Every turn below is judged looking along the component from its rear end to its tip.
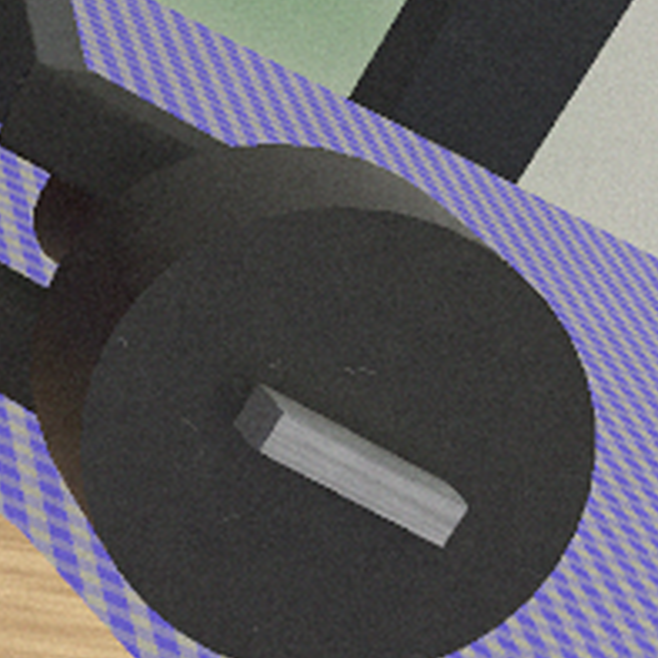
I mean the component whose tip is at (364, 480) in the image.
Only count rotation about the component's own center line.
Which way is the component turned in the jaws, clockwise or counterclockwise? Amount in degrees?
6° counterclockwise
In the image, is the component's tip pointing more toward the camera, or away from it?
toward
